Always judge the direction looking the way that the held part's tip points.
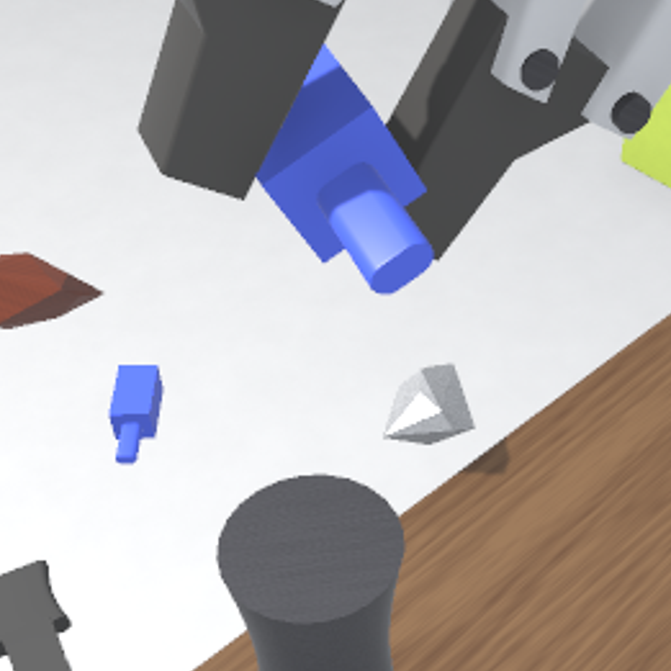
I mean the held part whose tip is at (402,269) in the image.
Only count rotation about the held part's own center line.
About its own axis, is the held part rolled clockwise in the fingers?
no
